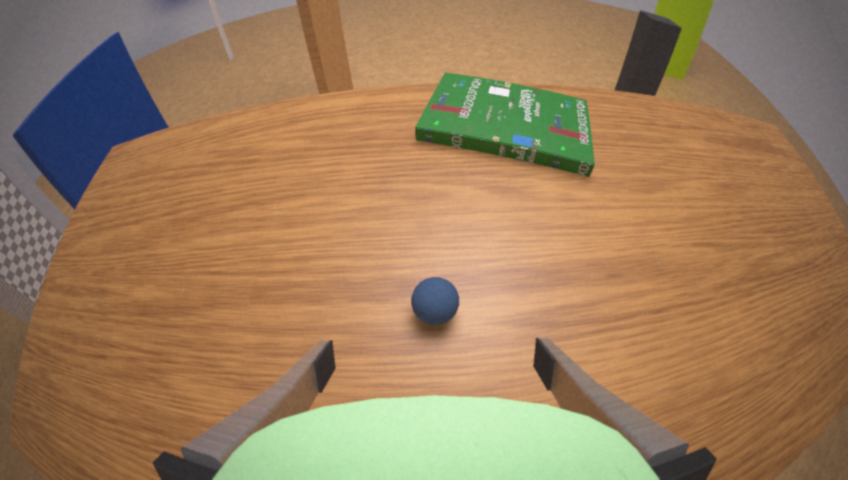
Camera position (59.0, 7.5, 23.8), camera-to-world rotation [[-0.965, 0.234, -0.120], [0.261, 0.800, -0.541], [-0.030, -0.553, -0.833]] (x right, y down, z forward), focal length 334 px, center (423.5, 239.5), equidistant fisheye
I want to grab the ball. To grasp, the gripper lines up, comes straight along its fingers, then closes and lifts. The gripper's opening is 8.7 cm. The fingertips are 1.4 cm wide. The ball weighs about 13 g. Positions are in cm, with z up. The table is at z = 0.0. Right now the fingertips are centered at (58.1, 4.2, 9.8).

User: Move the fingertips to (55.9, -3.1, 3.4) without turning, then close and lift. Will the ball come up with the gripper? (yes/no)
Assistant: no
